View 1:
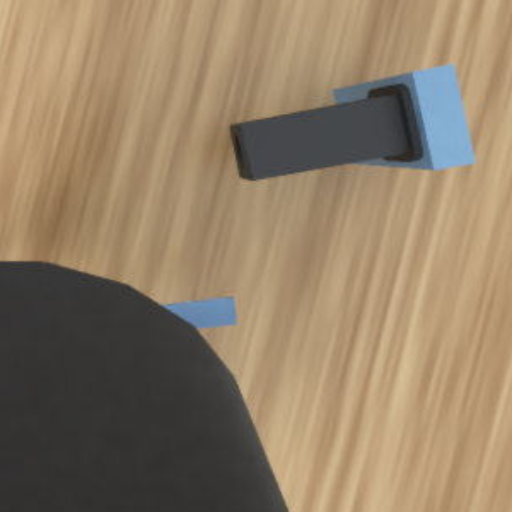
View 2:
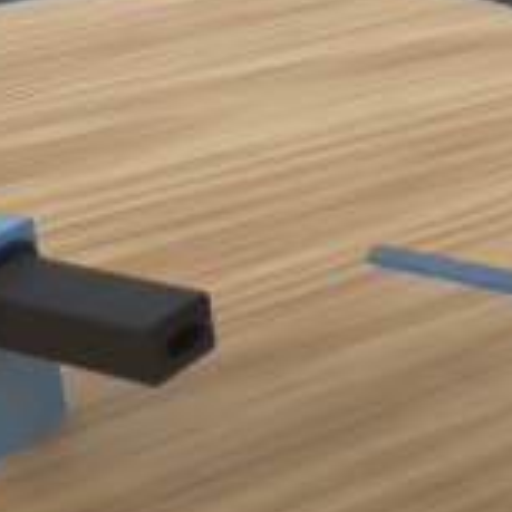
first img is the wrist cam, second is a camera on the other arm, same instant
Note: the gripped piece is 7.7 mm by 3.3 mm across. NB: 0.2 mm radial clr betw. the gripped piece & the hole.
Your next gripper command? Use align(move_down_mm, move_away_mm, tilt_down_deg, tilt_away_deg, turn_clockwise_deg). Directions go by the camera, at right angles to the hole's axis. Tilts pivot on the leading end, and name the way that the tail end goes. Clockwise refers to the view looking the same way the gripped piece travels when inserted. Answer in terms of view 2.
align(17.2, -31.7, -1, 2, -22)
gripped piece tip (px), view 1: (233, 310)
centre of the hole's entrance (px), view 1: (239, 152)
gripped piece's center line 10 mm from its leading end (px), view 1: (190, 315)
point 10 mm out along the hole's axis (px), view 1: (196, 160)
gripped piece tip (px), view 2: (380, 254)
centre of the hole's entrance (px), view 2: (184, 339)
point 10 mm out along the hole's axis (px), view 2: (244, 353)
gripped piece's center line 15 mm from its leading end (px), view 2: (466, 272)
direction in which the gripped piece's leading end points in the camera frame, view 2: [-0.84, -0.19, 0.51]
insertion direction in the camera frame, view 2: [-0.86, -0.17, 0.48]
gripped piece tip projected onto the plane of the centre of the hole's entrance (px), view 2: (334, 246)
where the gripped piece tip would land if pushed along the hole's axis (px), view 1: (269, 305)
